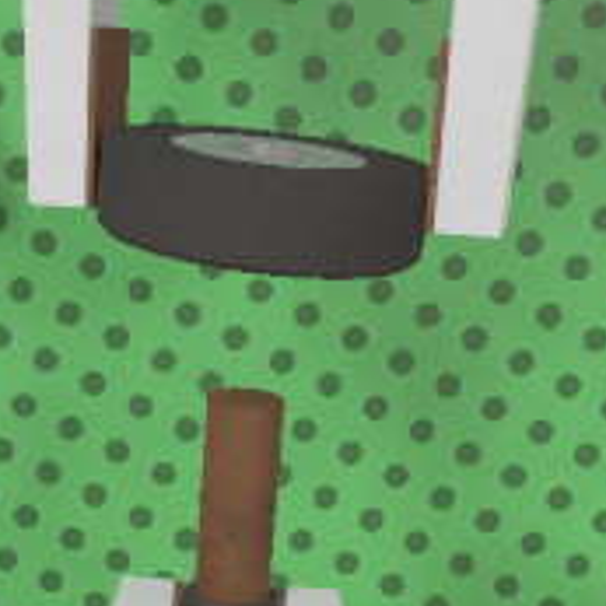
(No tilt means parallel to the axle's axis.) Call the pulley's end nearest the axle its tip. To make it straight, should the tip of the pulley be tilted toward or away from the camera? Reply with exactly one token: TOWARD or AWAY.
TOWARD

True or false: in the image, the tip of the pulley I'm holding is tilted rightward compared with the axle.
False
